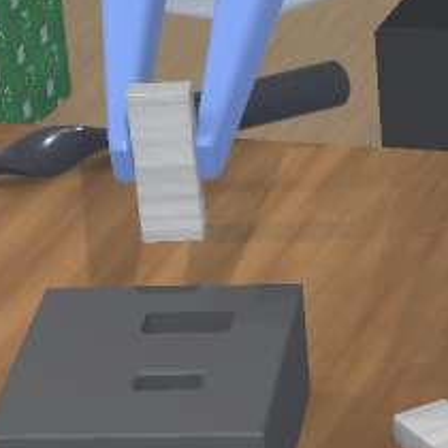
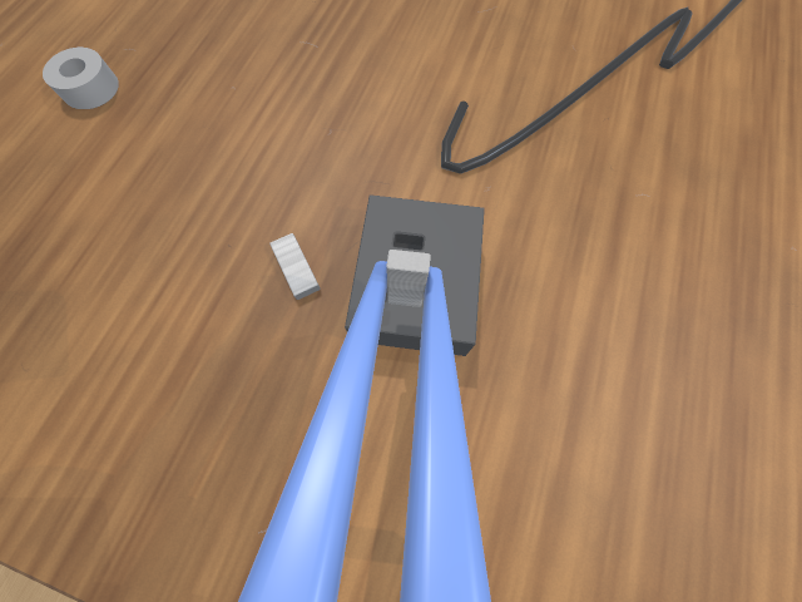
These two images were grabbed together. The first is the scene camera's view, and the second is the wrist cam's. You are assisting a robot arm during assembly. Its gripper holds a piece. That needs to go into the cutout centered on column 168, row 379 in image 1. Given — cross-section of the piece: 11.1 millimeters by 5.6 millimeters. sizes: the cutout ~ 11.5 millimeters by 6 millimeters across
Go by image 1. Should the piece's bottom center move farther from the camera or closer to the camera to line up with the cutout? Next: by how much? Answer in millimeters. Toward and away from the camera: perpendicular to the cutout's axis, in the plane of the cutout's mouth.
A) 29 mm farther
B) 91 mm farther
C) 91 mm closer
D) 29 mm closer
D
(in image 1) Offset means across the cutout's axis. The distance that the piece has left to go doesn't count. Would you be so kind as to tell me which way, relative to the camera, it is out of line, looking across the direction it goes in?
Away from the camera
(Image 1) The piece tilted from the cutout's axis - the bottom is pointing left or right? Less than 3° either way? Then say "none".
none
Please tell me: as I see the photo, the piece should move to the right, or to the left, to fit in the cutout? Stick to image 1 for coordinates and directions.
To the left
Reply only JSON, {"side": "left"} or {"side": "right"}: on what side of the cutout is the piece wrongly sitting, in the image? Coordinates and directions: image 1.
{"side": "right"}
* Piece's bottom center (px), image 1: (175, 235)
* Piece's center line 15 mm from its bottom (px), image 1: (166, 157)
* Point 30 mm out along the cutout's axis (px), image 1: (152, 218)
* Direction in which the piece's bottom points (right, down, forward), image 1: [0.07, 0.93, 0.37]
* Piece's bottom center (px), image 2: (405, 297)
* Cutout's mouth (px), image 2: (408, 240)
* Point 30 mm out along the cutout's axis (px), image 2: (411, 194)
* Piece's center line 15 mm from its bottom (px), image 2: (406, 280)
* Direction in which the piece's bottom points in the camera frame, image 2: [-0.01, 0.33, 0.94]
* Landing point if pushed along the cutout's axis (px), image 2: (404, 310)
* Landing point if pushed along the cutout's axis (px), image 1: (181, 305)
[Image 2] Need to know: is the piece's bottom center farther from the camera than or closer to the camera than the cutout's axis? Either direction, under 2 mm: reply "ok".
Closer
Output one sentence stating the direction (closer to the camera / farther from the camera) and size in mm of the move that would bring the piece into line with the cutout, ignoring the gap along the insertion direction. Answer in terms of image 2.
Move it 29 mm farther from the camera.
